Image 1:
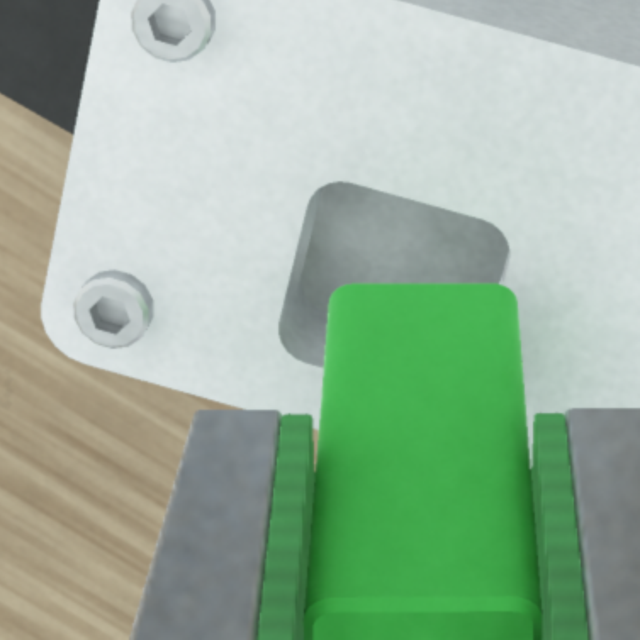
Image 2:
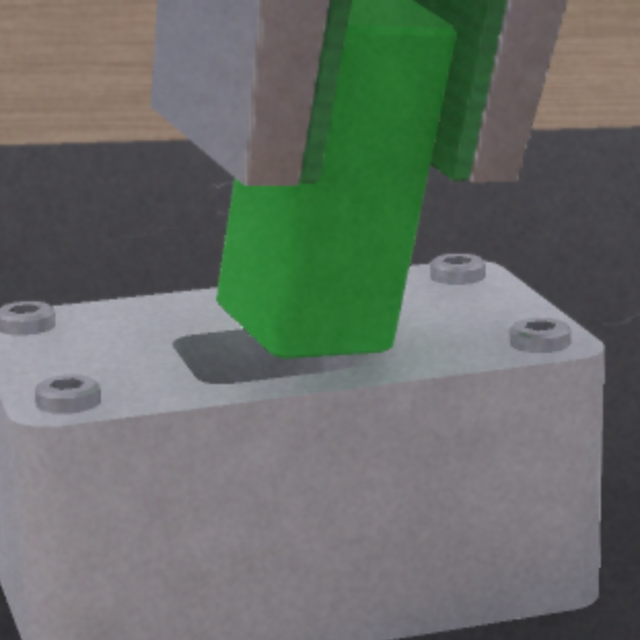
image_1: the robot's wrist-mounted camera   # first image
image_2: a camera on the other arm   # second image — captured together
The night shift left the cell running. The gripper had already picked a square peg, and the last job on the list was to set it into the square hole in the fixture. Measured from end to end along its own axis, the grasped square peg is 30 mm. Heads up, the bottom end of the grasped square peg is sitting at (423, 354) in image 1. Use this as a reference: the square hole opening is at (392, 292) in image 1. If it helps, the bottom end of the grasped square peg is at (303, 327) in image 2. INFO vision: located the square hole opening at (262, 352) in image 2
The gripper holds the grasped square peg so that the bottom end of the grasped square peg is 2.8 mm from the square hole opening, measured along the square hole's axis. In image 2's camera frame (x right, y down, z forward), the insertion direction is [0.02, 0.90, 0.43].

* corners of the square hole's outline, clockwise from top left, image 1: (314, 172), (518, 229), (467, 408), (271, 353)
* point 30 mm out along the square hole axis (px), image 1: (311, 527)
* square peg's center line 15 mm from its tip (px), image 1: (423, 502)
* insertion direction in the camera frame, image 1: [0.12, -0.30, 0.95]
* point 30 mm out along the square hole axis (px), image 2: (245, 21)
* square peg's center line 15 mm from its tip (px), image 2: (331, 171)
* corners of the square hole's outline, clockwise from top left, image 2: (166, 337), (317, 319), (363, 367), (202, 387)
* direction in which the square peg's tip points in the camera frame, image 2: [-0.19, 0.85, 0.50]
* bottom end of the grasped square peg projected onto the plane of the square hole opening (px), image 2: (304, 356)
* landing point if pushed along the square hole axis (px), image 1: (428, 336)
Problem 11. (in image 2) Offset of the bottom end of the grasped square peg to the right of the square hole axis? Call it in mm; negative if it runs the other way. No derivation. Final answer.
3.9
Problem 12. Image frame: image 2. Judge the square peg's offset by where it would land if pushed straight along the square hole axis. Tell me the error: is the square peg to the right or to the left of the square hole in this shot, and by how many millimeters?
To the right, 3.9 millimeters
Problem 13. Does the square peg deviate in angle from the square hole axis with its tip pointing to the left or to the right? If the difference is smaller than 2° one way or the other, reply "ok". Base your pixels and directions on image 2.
left
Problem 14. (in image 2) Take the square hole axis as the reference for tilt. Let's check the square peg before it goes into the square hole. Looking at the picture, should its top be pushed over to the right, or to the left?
Left
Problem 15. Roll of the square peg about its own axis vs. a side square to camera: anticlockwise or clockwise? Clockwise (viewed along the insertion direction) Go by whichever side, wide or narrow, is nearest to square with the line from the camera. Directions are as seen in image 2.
anticlockwise
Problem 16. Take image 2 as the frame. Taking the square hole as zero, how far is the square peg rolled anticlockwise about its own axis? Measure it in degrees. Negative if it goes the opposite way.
13
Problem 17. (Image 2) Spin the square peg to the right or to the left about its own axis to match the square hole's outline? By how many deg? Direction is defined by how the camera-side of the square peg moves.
13° left
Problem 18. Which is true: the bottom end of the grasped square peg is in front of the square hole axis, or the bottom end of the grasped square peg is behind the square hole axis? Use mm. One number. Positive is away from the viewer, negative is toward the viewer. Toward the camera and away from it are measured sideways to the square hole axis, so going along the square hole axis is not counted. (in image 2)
-1.7
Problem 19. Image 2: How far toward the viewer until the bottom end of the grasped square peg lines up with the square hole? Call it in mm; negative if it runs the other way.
-1.7
